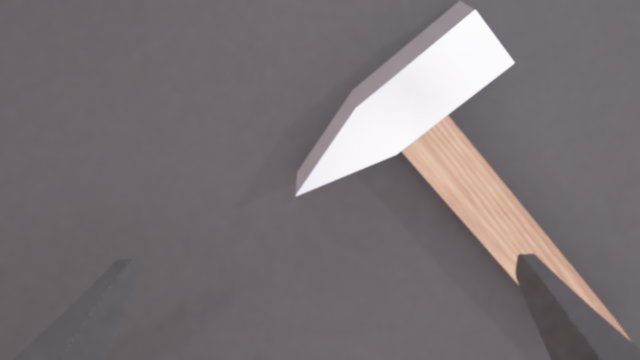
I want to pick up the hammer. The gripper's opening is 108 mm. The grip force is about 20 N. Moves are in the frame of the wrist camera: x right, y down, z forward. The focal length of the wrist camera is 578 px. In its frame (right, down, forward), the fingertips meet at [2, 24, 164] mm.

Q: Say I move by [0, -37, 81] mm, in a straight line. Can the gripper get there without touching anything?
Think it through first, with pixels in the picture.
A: Path of the gripper's tip: [325, 266] to [323, 149]
Height above the table: 81 mm to -8 mm
After 64 mm, a finger hits the hammer at [464, 179].
Answer: No

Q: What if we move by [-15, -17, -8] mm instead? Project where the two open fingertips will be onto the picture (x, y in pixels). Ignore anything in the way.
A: [67, 209] and [469, 203]

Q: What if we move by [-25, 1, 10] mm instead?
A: [61, 265] and [420, 260]

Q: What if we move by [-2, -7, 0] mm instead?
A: [126, 244] and [507, 239]
